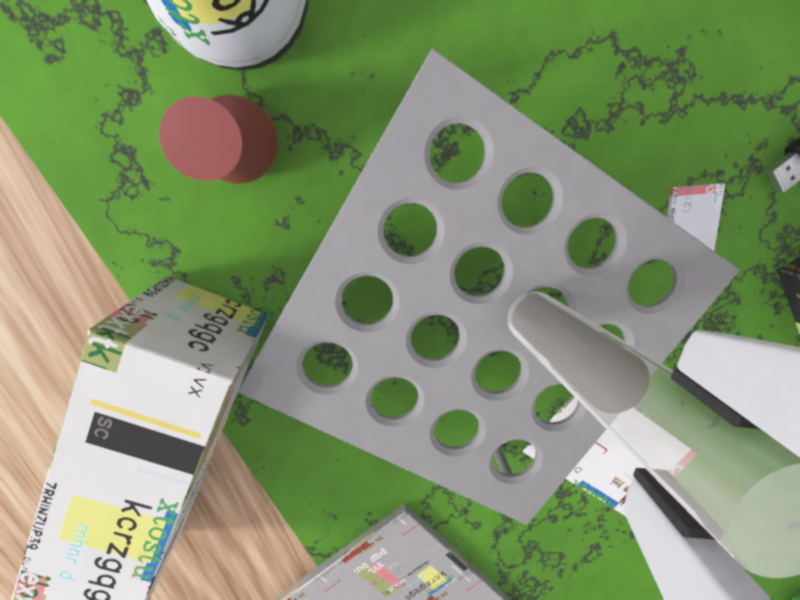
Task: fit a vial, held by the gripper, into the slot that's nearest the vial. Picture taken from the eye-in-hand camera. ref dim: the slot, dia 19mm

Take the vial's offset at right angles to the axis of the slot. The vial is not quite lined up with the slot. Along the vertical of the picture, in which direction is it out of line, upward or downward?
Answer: Upward
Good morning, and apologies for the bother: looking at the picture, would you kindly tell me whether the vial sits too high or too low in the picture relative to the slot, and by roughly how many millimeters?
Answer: Too high, by 1.7 mm
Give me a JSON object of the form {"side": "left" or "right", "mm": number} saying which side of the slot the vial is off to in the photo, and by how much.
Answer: {"side": "left", "mm": 8.1}
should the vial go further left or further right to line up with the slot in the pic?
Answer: further right
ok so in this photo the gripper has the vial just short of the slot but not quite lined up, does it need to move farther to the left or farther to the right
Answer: farther to the right
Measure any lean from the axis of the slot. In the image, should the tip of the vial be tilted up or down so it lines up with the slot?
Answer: up
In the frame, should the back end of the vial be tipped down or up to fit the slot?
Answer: down
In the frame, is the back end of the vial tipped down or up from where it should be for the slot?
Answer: up
